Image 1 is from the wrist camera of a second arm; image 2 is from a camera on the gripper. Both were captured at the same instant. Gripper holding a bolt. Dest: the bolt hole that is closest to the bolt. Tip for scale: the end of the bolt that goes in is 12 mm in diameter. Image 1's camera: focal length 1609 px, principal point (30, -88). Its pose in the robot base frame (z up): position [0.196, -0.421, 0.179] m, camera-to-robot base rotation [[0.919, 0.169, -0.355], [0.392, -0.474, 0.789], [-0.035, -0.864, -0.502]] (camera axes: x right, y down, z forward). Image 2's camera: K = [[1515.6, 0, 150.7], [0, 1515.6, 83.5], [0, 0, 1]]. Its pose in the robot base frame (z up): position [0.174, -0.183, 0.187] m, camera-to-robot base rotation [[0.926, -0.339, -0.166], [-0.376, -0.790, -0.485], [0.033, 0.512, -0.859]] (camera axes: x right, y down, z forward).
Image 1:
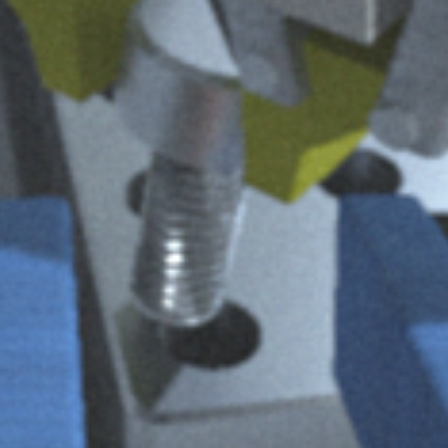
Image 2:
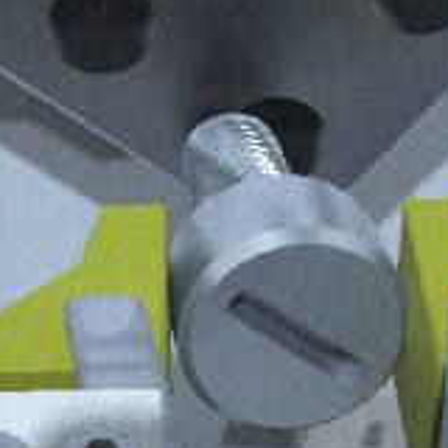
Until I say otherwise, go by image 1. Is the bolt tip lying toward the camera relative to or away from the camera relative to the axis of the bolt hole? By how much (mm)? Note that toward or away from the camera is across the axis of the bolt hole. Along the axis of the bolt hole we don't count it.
Away, 3.5 mm

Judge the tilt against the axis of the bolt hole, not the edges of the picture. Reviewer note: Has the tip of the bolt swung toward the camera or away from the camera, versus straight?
The tip has swung 3° toward the camera.

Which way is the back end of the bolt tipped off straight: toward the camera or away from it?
The back end is tipped away from the camera.

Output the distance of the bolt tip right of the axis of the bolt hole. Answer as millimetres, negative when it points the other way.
-4.6

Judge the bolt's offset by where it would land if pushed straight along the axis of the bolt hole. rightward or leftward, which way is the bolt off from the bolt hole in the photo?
leftward

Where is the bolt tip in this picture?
(174, 294)

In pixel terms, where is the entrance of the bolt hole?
(211, 332)

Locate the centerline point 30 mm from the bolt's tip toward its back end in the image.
(215, 95)

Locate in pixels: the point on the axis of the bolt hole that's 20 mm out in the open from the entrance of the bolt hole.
(214, 207)

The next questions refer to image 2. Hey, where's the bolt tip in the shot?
(229, 156)

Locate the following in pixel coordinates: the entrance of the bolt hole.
(275, 142)

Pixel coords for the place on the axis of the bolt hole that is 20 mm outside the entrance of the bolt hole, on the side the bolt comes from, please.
(295, 242)

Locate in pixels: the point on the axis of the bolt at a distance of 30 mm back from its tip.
(277, 286)

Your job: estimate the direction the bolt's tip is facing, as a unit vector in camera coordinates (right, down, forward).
[-0.11, -0.39, 0.91]

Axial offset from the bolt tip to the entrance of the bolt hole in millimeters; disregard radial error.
2.7 mm

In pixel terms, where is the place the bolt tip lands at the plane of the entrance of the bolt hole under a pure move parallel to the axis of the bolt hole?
(227, 144)

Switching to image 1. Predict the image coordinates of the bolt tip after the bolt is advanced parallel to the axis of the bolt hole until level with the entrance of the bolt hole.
(174, 310)

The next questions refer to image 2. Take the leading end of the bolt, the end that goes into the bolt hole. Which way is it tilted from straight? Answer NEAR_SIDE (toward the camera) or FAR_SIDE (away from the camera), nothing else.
FAR_SIDE

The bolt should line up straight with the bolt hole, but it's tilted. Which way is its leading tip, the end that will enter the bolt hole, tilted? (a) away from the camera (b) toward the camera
a
